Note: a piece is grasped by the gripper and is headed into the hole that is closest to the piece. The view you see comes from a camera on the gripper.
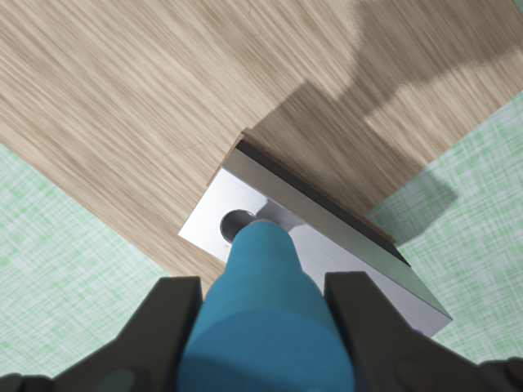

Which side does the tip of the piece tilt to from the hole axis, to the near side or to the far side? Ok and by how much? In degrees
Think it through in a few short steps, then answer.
Tip at [262, 237]
50 mm back along its center line: [264, 304]
If it were straight, that would be at [255, 330]
The difference has a component of 25.0 px to the near side
At about 3.05 px/mm, that's 25.0 / 3.05 = 8.2 mm
Its tail end leans asin(8.2 / 50) = 9° that way, so its tip points to the far side
=> 9° to the far side

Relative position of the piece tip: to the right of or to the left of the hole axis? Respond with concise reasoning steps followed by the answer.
Tip at [262, 237], hole at [240, 228]
Gap along the axis ≈ 7.1 mm
Pushed straight in, it lands at [263, 229]
Its miss has a component of 23.1 px right
Scale that way ≈ 2.16 px/mm
Offset = 23.1 / 2.16 = 10.7 mm
=> right

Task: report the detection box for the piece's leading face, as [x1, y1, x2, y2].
[244, 219, 281, 254]

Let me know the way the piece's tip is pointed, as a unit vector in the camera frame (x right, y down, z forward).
[0.00, -0.19, 0.98]
